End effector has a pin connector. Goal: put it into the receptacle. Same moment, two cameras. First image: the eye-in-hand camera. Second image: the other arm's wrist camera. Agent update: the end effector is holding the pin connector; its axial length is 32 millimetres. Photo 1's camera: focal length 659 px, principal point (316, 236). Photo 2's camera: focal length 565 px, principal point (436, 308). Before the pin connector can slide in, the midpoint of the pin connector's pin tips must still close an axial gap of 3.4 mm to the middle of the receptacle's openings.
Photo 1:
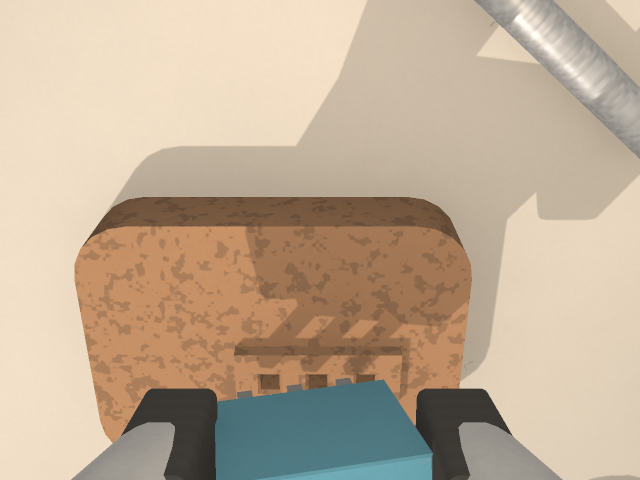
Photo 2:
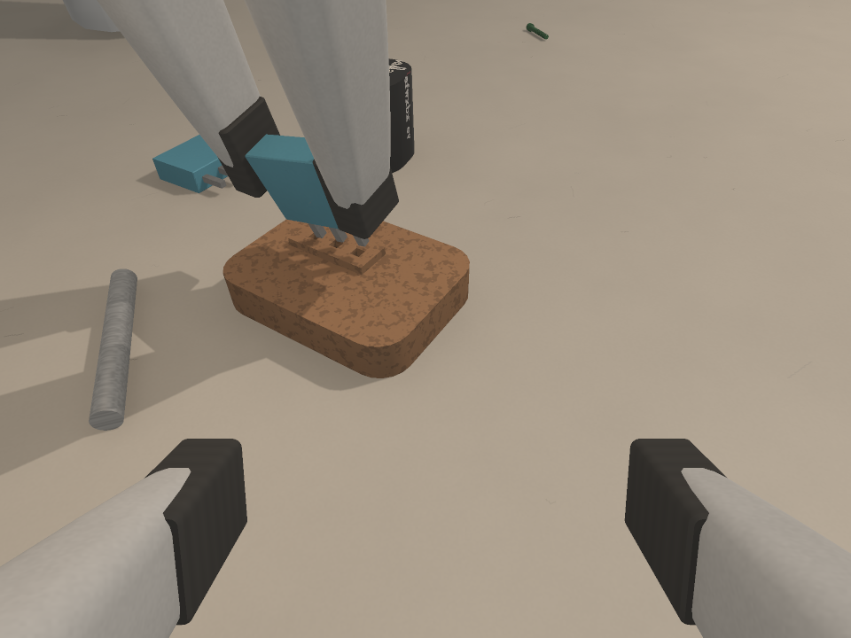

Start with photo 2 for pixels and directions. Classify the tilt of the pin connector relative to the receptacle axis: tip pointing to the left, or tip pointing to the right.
Right
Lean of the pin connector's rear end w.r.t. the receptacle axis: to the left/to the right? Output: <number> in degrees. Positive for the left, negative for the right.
17
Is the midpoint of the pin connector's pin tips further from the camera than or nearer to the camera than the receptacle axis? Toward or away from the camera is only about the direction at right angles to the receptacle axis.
Nearer
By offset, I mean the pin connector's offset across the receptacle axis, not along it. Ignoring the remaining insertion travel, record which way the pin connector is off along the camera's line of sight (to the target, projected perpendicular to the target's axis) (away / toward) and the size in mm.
Toward, 3.4 mm
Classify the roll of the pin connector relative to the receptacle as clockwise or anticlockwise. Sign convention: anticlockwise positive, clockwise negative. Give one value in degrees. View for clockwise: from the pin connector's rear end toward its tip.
3
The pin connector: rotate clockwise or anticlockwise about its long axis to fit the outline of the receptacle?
Clockwise
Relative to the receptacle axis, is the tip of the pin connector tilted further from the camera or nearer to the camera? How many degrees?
Further, 5°
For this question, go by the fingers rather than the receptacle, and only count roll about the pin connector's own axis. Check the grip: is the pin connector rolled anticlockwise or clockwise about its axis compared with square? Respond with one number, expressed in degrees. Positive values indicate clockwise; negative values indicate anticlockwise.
-4
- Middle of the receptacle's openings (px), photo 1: (317, 384)
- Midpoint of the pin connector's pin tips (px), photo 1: (294, 391)
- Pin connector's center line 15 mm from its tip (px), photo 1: (308, 435)
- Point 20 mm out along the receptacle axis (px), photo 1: (318, 474)
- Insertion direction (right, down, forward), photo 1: [0.00, -0.43, 0.90]
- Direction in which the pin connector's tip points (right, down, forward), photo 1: [-0.16, -0.18, 0.97]
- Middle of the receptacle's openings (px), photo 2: (336, 242)
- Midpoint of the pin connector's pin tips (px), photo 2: (342, 239)
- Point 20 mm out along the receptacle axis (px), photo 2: (326, 182)
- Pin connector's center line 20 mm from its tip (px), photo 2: (311, 185)
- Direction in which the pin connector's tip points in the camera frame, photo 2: [0.28, 0.61, 0.74]
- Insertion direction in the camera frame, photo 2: [0.01, 0.74, 0.68]
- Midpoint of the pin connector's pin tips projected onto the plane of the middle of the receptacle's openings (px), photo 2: (343, 248)
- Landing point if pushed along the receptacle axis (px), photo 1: (295, 378)
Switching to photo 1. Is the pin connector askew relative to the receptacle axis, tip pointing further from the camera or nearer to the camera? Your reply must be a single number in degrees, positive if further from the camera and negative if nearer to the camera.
16
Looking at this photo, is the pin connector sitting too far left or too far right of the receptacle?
It's sitting too far left.
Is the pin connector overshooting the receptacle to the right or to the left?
left
